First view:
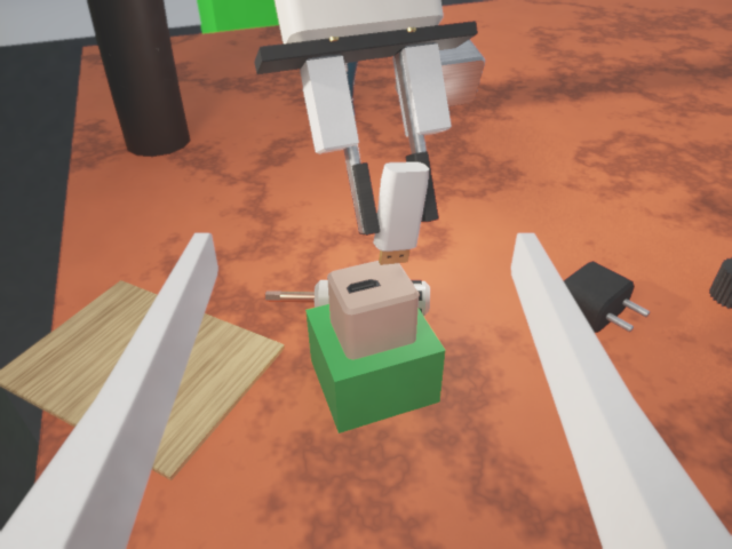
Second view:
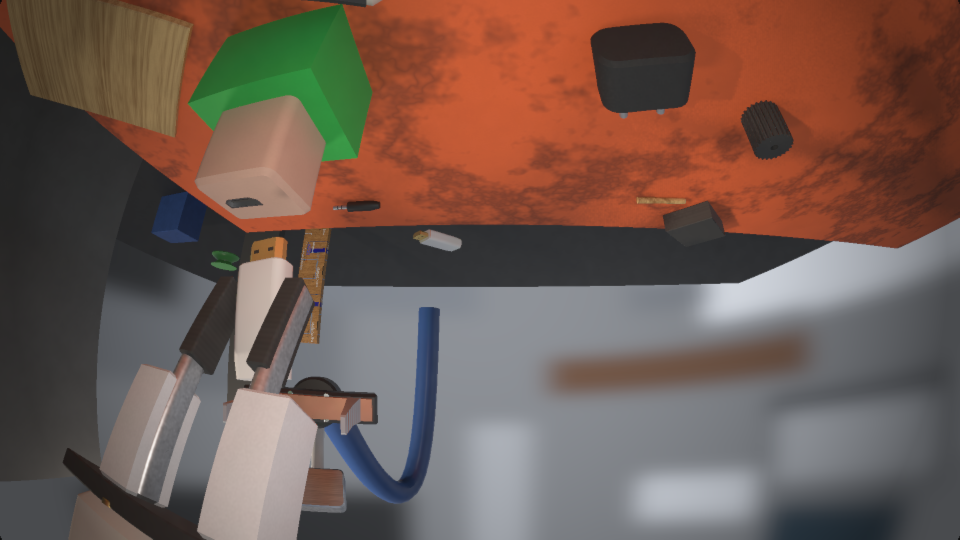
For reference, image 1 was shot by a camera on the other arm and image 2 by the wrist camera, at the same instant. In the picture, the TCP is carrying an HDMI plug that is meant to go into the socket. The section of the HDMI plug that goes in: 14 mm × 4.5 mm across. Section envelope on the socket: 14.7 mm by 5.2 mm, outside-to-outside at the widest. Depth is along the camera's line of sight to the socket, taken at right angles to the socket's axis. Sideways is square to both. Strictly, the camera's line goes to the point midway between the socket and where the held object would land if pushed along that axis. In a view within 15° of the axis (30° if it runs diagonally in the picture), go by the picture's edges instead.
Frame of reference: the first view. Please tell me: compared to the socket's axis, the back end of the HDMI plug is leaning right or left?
right
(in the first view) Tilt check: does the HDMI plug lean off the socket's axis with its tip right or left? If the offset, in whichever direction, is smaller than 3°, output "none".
left
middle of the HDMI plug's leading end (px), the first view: (392, 261)
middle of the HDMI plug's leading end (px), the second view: (268, 241)
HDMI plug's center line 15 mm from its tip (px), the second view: (264, 282)
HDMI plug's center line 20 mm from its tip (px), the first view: (398, 223)
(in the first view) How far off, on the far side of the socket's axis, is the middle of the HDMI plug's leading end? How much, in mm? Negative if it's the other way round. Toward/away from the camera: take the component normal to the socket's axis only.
0.6
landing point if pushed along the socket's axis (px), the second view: (275, 205)
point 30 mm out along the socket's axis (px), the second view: (225, 282)
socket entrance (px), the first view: (362, 285)
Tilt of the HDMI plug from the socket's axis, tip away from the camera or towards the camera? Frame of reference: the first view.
towards
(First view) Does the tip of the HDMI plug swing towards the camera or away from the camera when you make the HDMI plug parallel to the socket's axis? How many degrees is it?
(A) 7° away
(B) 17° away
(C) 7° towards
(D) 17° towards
A
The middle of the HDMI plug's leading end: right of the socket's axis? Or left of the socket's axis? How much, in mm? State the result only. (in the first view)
14.0 mm right
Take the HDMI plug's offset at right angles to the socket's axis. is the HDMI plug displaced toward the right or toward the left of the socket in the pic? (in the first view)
toward the right
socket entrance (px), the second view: (242, 202)
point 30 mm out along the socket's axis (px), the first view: (361, 234)
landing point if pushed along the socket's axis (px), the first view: (392, 284)
